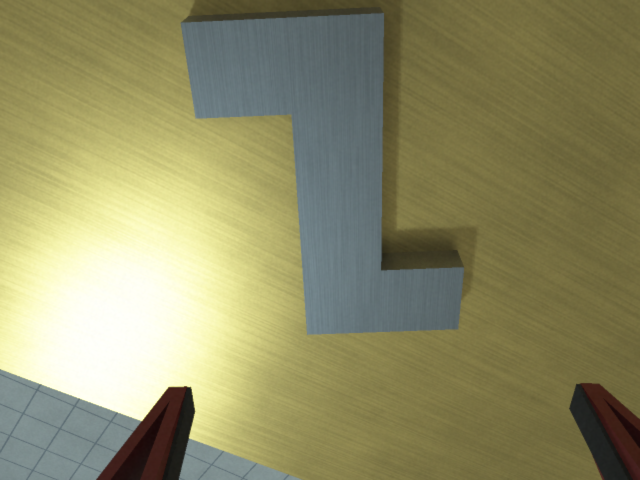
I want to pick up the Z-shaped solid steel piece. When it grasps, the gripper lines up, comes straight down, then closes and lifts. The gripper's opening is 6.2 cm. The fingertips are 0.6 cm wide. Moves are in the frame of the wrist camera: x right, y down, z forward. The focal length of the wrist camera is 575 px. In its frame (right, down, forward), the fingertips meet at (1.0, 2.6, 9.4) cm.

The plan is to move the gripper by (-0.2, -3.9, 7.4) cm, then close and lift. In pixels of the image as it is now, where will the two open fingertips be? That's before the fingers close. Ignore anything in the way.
(242, 194) and (454, 192)

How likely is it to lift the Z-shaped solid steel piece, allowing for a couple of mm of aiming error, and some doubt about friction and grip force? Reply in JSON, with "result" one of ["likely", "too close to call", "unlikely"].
{"result": "likely"}
